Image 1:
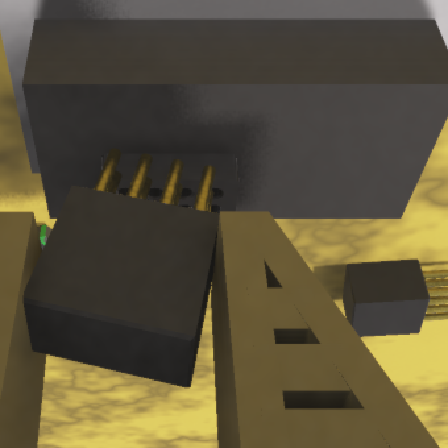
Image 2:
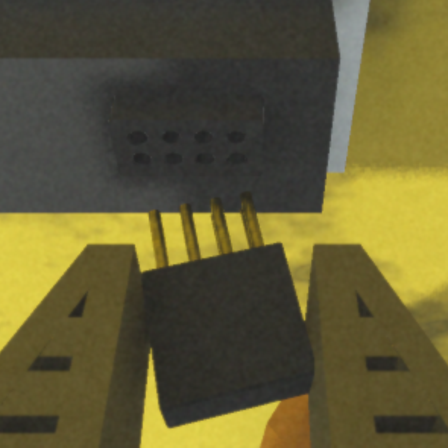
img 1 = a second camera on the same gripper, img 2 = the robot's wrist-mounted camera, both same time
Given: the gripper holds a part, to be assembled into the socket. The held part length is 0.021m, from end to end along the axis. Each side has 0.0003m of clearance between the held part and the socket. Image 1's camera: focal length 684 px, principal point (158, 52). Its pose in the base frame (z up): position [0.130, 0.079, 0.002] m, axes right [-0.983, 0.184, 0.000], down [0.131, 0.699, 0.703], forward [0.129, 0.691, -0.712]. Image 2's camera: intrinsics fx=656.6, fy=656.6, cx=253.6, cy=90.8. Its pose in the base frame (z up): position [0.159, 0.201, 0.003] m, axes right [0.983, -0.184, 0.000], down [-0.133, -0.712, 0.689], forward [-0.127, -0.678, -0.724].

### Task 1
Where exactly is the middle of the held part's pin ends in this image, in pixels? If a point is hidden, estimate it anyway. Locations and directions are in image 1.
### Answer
(161, 172)

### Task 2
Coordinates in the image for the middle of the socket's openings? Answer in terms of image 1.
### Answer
(169, 202)

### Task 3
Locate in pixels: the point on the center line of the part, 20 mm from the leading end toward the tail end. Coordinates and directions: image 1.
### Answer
(109, 334)

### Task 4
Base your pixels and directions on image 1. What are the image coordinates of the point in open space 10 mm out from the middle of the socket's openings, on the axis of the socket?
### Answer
(170, 279)

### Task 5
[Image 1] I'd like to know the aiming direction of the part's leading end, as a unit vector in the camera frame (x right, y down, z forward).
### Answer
[0.23, -0.57, 0.79]

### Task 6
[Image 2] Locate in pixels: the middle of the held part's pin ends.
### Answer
(200, 210)

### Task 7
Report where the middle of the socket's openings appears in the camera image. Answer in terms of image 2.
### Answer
(188, 149)

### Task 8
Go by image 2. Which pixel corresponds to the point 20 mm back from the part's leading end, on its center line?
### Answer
(238, 390)

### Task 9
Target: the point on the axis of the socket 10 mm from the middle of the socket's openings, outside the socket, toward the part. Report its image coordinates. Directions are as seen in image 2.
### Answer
(180, 226)

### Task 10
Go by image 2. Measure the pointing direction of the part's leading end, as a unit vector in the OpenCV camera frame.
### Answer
[-0.23, -0.77, 0.59]

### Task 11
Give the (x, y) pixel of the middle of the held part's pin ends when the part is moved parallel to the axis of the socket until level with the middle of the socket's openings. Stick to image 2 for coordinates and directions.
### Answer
(201, 198)

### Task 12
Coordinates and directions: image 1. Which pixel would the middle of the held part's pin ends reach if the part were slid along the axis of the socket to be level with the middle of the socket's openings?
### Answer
(161, 159)

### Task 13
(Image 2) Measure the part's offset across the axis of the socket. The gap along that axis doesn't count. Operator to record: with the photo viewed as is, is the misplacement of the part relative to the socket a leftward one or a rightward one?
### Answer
Rightward

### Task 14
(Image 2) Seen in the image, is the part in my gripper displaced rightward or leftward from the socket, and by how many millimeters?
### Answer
Rightward, 2.0 mm

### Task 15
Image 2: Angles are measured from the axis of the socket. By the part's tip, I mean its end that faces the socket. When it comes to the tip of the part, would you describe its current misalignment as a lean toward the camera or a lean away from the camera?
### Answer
Toward

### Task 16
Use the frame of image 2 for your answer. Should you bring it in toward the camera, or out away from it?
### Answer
In toward the camera

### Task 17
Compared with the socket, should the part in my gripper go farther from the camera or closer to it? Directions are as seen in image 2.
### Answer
It should go closer to the camera.

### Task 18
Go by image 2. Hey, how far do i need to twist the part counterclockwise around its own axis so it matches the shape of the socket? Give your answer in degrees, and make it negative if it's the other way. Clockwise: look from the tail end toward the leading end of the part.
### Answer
0.0

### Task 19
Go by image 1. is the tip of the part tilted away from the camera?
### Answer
yes

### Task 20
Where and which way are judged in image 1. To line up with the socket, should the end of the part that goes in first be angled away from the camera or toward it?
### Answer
toward
